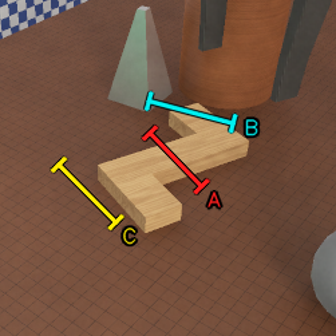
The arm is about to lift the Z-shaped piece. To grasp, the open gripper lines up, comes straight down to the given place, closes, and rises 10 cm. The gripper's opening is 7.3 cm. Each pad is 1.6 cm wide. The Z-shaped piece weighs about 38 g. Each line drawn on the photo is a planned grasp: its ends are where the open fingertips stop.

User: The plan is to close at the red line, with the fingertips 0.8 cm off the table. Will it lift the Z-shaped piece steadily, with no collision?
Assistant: Yes
